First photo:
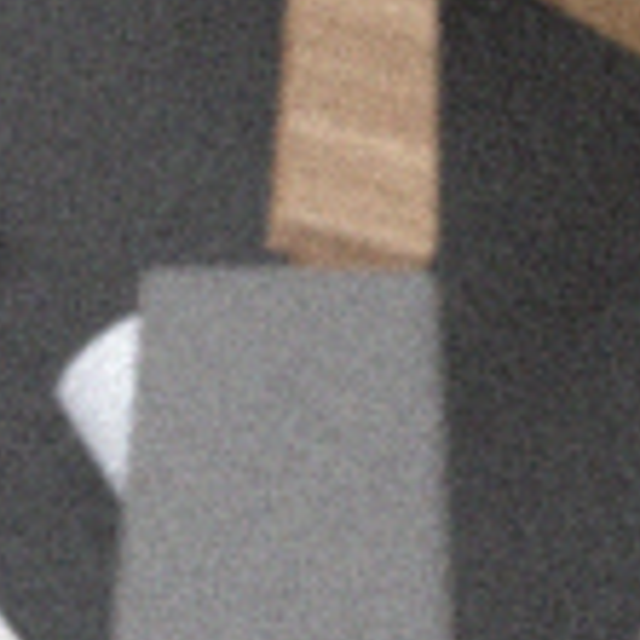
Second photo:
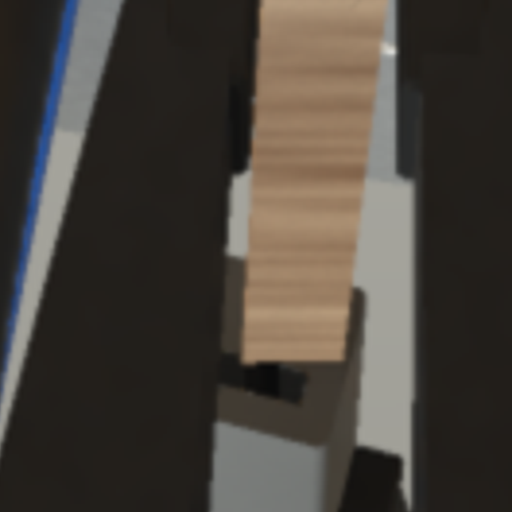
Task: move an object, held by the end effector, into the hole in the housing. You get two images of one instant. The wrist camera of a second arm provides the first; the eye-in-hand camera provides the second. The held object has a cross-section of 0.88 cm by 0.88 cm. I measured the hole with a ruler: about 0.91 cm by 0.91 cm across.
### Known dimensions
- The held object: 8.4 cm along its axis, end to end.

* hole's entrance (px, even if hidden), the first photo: (289, 383)
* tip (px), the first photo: (335, 290)
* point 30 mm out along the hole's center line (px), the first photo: (294, 71)
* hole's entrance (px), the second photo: (266, 346)
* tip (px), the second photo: (292, 315)
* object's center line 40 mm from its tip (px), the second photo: (314, 58)
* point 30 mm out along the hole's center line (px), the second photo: (266, 173)
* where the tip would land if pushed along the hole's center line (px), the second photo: (291, 356)
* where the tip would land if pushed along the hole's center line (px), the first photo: (335, 379)
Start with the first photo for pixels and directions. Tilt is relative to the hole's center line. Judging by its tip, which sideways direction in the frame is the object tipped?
Left
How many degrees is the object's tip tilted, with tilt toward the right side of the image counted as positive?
-1.7°
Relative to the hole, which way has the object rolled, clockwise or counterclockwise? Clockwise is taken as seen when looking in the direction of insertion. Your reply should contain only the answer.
counterclockwise
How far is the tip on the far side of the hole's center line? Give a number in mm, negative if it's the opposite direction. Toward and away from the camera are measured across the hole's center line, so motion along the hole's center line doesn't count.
0
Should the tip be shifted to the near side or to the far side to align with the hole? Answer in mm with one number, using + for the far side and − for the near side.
0
